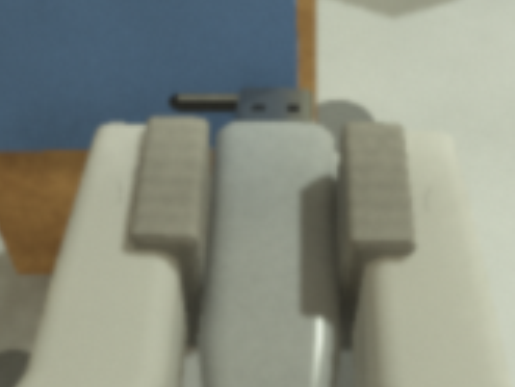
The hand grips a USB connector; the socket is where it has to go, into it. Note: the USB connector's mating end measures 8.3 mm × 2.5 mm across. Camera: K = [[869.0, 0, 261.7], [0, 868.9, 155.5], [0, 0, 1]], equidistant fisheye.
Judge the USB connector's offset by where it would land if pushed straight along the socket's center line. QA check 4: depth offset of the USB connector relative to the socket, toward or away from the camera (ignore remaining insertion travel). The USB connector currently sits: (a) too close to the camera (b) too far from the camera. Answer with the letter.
a
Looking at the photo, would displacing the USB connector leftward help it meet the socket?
Yes
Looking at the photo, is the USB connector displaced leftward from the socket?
No
